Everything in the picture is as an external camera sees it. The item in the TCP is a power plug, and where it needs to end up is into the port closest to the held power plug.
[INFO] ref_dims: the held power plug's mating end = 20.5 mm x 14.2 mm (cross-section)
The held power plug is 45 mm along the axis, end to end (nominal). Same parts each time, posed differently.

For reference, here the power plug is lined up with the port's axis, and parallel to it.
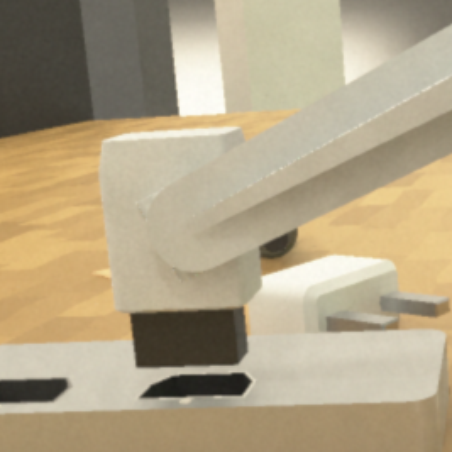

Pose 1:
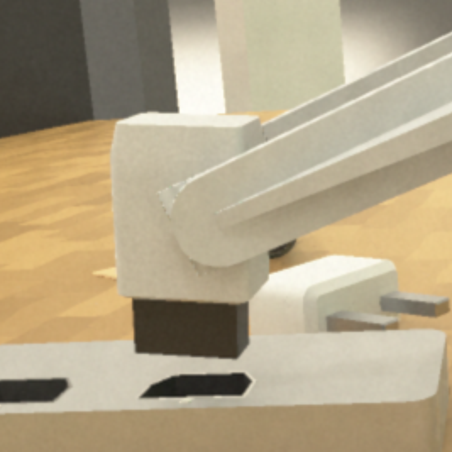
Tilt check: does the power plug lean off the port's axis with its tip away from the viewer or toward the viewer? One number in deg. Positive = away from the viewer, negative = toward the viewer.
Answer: +4

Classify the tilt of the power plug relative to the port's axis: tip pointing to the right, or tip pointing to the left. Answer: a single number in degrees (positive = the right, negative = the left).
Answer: -4

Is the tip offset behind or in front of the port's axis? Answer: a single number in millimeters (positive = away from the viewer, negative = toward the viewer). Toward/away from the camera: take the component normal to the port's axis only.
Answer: -2
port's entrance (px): [200, 385]
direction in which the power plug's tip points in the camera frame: [-0.01, 0.97, 0.25]
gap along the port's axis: 9 mm

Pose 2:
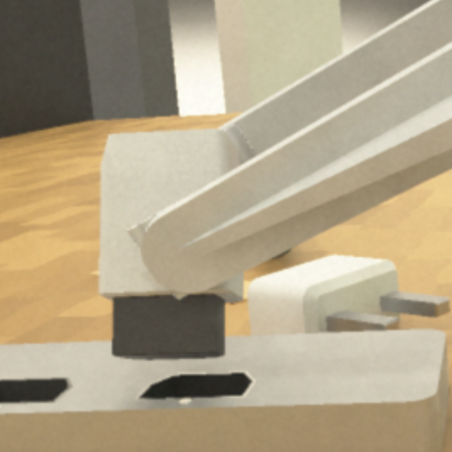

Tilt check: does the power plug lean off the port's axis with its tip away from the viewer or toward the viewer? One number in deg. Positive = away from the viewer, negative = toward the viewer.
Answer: -20

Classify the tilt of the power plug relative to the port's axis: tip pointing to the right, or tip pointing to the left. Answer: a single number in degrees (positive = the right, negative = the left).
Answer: -6

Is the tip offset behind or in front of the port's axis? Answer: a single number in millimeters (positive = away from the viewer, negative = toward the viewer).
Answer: +2
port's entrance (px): [200, 385]
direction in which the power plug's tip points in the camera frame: [0.03, 0.99, -0.17]
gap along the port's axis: 6 mm

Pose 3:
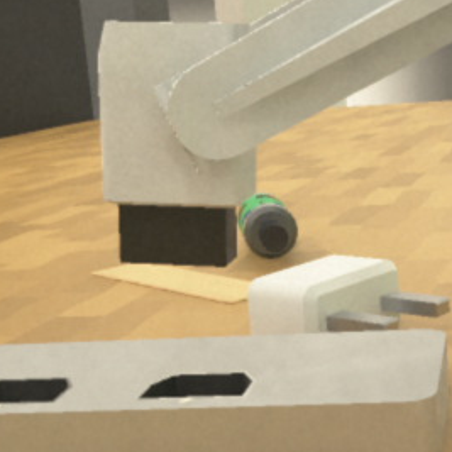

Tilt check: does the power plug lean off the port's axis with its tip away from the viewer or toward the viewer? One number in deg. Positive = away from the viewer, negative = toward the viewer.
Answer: +2

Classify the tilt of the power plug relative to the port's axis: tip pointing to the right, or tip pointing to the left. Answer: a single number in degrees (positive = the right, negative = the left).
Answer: -5

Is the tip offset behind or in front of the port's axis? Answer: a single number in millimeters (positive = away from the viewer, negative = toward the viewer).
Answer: -3
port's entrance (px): [200, 385]
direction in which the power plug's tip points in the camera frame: [-0.02, 0.98, 0.21]
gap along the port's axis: 27 mm

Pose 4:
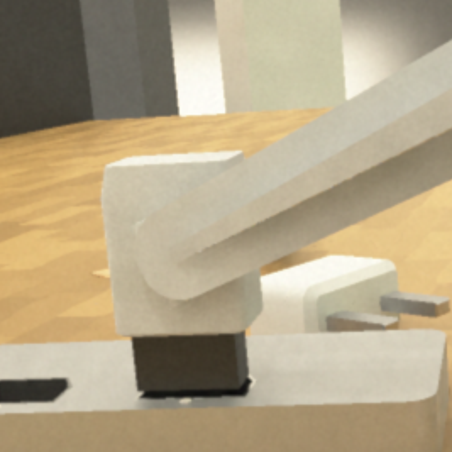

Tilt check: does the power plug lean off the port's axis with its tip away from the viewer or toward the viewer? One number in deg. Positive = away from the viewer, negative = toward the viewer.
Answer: 0

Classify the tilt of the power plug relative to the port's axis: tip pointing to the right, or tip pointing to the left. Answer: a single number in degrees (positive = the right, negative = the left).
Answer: 0

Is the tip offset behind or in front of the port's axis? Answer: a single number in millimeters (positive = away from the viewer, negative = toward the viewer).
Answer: 0
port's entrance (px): [200, 385]
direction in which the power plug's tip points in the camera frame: [0.06, 0.98, 0.20]
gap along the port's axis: 1 mm

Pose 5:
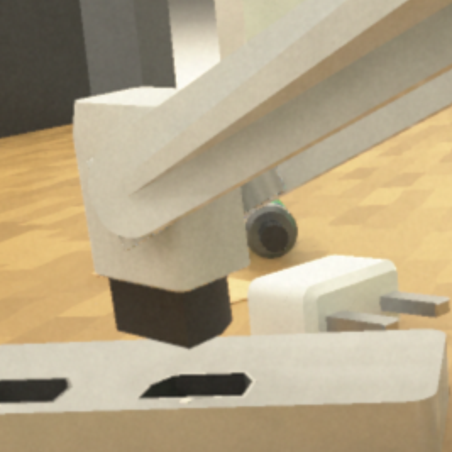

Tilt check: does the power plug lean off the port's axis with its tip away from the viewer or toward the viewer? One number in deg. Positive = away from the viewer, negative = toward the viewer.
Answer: +5

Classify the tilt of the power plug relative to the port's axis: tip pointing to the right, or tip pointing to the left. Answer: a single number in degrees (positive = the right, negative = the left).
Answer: +2

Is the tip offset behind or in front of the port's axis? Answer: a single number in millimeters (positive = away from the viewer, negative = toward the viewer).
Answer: -8
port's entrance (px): [200, 385]
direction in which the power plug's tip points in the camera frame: [0.08, 0.95, 0.29]
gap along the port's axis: 14 mm

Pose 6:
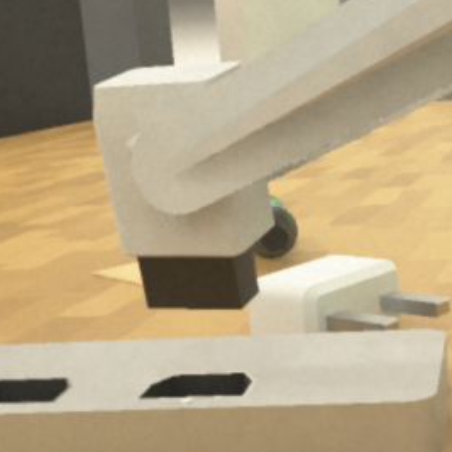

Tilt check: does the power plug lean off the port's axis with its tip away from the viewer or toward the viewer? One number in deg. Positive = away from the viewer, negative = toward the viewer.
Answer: +8

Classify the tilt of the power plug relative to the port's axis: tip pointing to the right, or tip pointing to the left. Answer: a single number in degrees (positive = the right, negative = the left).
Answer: +5

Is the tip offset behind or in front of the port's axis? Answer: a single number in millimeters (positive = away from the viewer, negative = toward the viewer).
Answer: +1
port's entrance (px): [200, 385]
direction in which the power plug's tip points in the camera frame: [0.12, 0.93, 0.34]
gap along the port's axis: 18 mm

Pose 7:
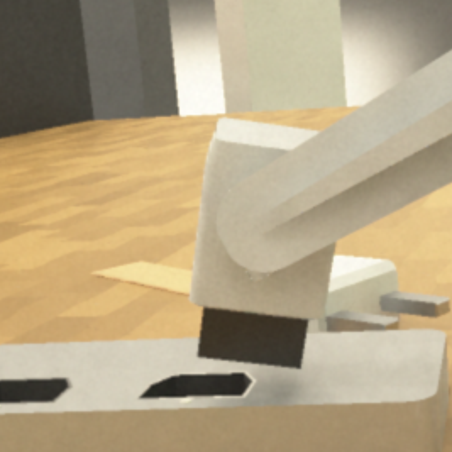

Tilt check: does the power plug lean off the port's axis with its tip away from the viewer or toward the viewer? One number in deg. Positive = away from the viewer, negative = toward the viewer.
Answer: +12

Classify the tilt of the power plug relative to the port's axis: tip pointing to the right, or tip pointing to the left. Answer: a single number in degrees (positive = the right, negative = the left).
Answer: -12

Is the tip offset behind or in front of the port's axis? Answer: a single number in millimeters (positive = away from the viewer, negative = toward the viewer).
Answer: +1
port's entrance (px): [200, 385]
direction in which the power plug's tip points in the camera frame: [-0.17, 0.92, 0.35]
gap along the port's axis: 6 mm
